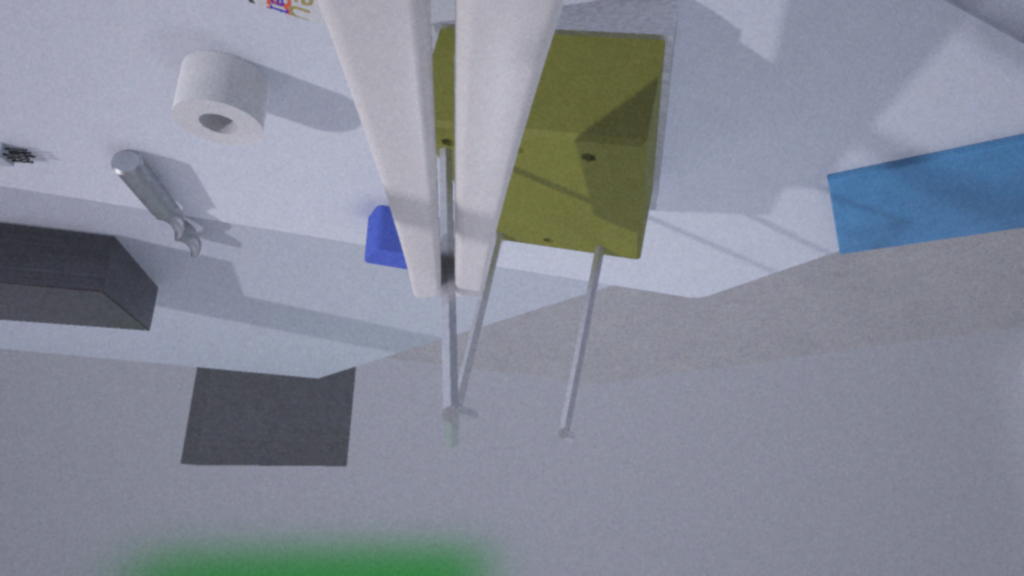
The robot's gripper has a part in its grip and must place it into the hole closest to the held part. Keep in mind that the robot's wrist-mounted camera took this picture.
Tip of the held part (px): (445, 150)
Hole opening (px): (448, 142)
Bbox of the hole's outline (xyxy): [440, 138, 455, 146]
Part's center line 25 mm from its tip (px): (447, 227)
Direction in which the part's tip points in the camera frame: [-0.07, -0.89, 0.44]
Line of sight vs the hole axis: 64°
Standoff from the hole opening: 3.4 mm
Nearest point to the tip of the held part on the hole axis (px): (445, 153)
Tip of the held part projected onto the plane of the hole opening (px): (448, 140)
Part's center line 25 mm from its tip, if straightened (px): (422, 233)
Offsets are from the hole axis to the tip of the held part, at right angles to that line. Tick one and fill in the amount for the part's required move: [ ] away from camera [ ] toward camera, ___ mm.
Away from camera, 1.7 mm
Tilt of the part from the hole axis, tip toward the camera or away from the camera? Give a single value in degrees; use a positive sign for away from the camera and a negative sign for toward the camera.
+16
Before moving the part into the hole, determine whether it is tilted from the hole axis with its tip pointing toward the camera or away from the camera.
Away
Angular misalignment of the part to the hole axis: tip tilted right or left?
Left
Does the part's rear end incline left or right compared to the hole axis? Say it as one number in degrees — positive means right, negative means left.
+13
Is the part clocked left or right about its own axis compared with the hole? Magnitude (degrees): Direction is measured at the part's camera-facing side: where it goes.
Can't tell exactly from this view: probably between 9° right and 41° right. A closer look or another angle would help.
